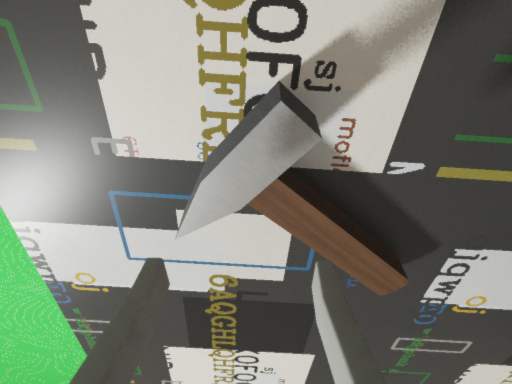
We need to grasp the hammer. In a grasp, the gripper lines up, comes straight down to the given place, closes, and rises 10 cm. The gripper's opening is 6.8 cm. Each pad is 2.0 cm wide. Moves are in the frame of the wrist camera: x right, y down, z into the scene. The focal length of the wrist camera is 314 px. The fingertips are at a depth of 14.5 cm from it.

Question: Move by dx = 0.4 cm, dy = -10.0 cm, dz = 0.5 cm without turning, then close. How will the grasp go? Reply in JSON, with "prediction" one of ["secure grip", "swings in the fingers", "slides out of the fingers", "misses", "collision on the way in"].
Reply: {"prediction": "misses"}

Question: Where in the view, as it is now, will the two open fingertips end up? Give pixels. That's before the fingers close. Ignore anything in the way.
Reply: (177, 61) and (319, 62)

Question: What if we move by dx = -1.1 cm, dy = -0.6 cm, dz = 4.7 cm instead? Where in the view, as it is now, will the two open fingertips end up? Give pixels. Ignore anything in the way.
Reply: (170, 243) and (281, 245)

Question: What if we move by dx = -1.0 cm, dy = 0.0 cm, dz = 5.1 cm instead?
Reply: (174, 251) and (283, 253)

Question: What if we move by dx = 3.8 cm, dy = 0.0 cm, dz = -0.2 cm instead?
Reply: (248, 273) and (398, 276)

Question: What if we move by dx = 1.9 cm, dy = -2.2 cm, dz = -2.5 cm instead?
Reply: (197, 231) and (375, 234)

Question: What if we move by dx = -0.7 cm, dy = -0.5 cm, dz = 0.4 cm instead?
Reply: (154, 258) and (296, 261)

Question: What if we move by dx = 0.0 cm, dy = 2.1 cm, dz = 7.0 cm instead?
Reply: (195, 276) and (294, 278)

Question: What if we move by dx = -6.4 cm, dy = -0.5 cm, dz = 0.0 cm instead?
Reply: (28, 261) and (173, 264)

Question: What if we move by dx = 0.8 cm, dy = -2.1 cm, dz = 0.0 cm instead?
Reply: (184, 227) and (331, 230)
